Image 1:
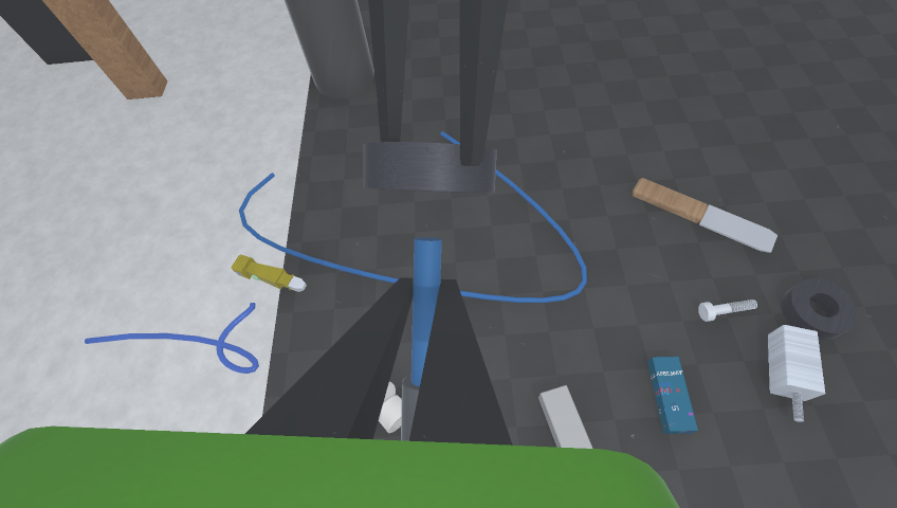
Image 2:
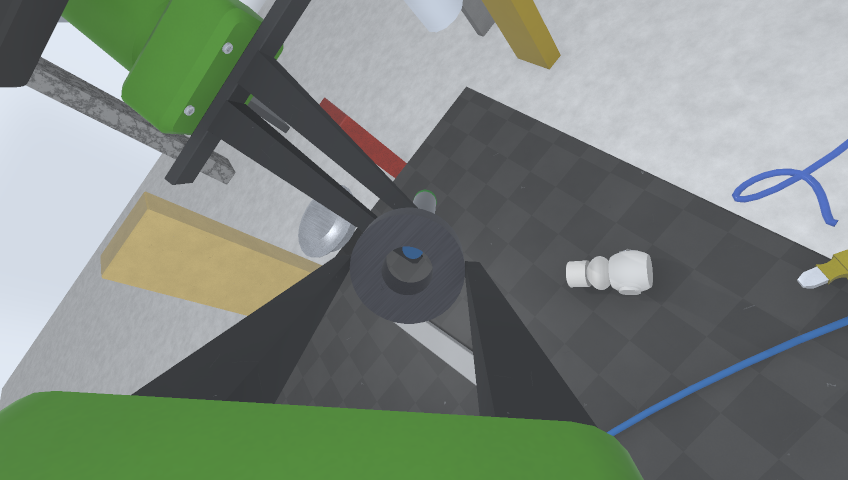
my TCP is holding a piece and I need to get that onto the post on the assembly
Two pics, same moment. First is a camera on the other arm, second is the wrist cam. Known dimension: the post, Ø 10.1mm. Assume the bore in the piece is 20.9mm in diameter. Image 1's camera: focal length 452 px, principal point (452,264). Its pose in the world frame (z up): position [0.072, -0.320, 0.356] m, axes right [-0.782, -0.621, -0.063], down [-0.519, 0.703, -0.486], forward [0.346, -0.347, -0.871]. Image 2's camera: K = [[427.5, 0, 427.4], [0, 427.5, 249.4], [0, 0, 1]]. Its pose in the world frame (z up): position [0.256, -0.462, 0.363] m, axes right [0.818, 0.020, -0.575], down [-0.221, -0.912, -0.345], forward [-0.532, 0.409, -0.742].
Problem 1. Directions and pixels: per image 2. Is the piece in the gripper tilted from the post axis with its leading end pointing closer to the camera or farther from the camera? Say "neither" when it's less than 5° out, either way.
neither

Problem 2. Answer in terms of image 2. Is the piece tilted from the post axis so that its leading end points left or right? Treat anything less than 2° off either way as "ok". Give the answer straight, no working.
ok

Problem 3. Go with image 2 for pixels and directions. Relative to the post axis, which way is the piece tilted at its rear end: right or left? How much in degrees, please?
0.0°

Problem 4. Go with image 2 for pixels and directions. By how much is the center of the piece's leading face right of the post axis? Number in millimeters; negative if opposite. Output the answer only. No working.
0.0
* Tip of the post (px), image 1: (428,239)
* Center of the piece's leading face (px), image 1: (429,189)
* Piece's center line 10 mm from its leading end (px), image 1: (430,161)
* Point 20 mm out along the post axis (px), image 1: (429,183)
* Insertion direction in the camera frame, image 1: [-0.04, 0.98, 0.18]
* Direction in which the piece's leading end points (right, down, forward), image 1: [-0.04, 0.98, 0.18]
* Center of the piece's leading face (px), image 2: (410,260)
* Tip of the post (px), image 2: (412,248)
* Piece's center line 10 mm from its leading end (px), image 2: (408,267)
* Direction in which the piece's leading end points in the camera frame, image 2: [0.04, -0.28, 0.96]
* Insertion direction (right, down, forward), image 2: [0.04, -0.28, 0.96]
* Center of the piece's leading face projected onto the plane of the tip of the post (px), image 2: (412,248)
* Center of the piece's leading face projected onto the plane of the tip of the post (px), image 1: (428,239)

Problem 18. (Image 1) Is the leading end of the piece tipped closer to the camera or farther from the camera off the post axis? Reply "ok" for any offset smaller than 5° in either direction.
ok
